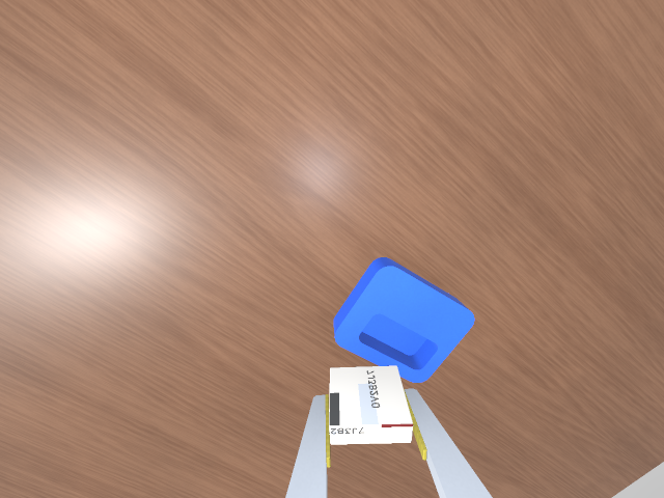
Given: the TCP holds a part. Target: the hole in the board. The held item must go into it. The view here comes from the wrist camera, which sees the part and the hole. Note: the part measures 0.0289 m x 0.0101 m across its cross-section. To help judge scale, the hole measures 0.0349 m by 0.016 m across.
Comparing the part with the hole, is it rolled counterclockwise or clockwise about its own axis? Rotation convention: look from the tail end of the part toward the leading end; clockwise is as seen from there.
counterclockwise
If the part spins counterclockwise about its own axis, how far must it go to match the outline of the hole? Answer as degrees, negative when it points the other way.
-35
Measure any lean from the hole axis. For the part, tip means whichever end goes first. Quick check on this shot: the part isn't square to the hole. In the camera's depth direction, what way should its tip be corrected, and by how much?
Away from the camera, 6°
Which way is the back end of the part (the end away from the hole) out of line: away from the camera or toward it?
Away from the camera
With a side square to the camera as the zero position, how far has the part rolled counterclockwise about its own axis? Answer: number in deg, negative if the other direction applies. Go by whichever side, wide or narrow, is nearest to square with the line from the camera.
-5
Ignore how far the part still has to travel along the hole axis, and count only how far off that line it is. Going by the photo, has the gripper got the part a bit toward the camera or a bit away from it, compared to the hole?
A bit away from the camera, 7.6 mm.
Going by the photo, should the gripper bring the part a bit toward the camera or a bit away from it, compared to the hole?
A bit toward the camera, 7.6 mm.
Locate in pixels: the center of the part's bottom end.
(363, 374)
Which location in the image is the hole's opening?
(398, 343)
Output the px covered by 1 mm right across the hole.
2.3
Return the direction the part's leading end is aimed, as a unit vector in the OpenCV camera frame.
[0.01, -0.39, 0.92]
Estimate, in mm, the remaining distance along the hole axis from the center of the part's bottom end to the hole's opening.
3.5 mm
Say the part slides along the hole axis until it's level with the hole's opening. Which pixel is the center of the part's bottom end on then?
(362, 369)
